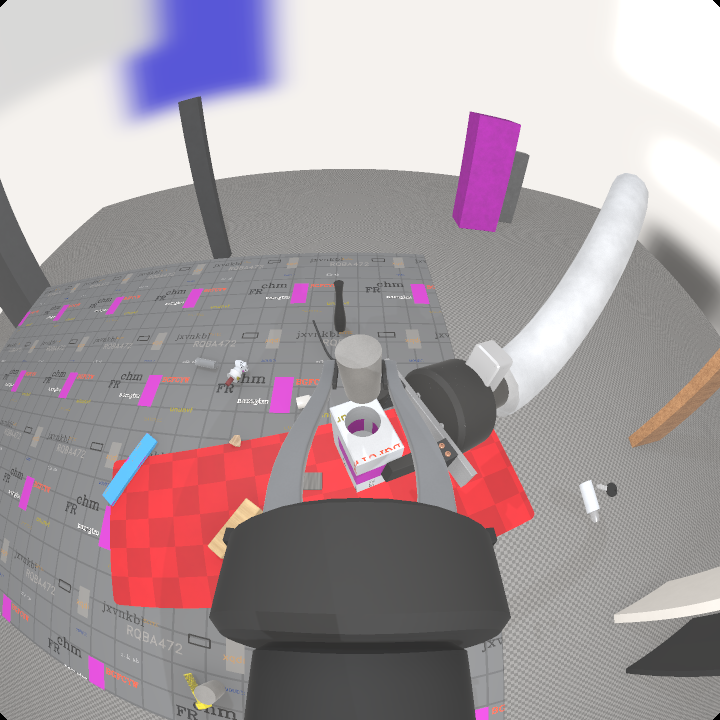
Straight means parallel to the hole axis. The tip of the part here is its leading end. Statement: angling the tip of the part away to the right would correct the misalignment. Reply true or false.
false

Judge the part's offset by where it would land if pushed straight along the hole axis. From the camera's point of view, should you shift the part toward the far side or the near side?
The near side

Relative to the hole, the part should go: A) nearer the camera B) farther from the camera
A

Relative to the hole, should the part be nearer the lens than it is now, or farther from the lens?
Nearer
